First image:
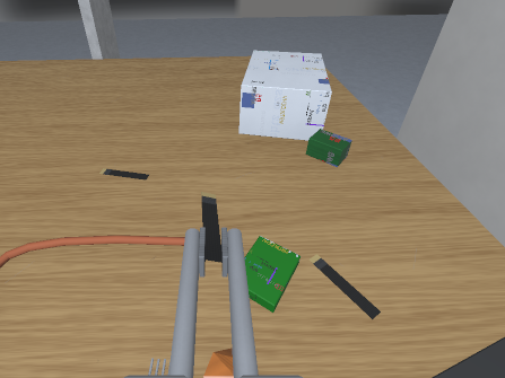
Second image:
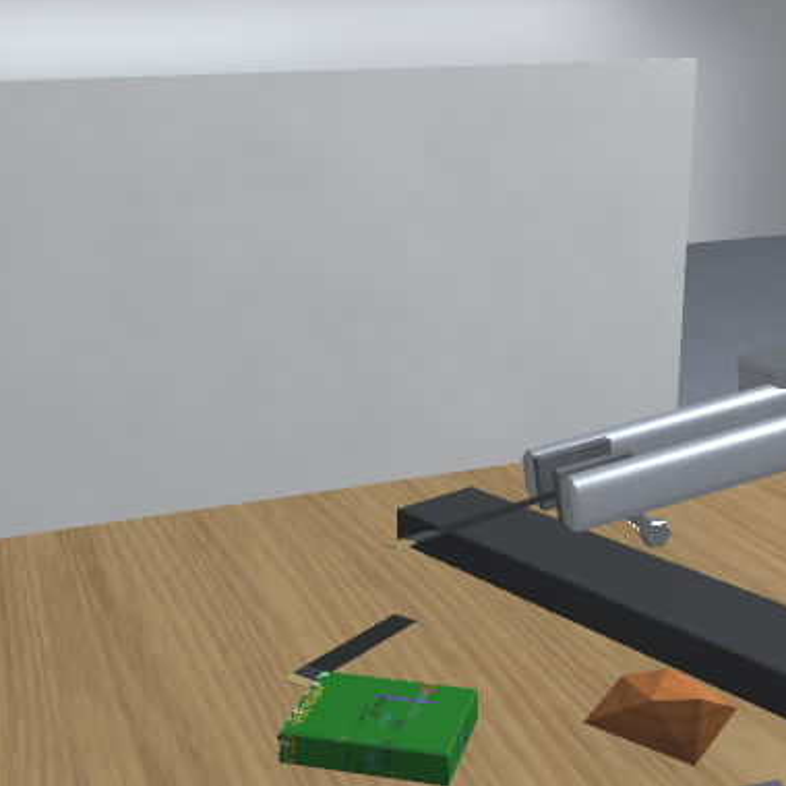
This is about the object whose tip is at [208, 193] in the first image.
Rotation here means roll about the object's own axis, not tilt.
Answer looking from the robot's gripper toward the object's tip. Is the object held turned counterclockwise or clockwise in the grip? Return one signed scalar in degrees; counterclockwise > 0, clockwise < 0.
-16.4
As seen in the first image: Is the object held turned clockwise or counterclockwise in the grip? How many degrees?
16.4 deg clockwise
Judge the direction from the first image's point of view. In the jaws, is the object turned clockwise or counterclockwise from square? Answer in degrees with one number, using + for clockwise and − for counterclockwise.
16.4
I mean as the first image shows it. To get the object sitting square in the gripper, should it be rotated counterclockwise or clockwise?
Counterclockwise
